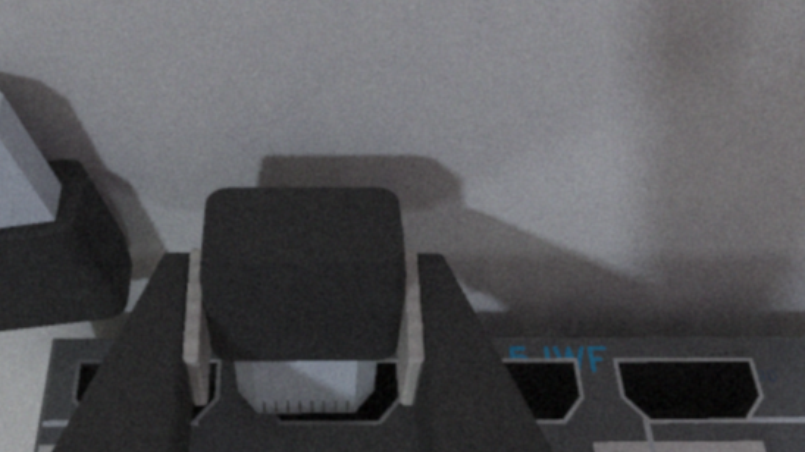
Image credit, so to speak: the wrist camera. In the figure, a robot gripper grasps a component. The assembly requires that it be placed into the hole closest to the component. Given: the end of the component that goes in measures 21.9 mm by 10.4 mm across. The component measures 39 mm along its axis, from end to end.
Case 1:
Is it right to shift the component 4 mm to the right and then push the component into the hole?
No. Tilt the component's tail end 2.0 deg toward the viewer, pivoting on its leading end. Then make that move, and slide it straight in.
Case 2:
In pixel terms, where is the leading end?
(306, 385)
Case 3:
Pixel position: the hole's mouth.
(329, 391)
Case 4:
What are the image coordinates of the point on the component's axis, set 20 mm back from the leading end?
(304, 313)
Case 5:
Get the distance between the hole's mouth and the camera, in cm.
15.1 cm
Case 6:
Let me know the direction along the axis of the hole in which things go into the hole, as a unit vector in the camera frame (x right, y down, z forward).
[-0.02, 0.52, 0.86]
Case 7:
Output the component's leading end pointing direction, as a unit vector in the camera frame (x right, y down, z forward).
[-0.01, 0.55, 0.84]
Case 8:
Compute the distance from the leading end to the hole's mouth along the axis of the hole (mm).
1
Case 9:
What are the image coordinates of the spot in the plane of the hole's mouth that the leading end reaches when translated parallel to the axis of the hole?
(306, 389)
